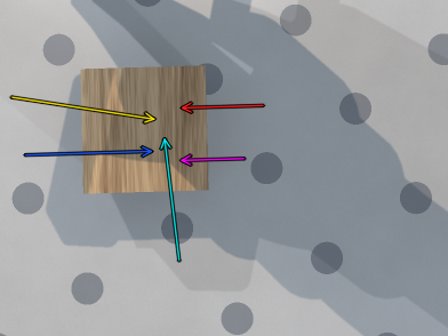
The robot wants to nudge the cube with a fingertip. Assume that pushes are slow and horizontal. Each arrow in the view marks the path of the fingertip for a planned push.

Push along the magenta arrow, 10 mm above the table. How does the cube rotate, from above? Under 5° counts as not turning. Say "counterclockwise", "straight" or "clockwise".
clockwise
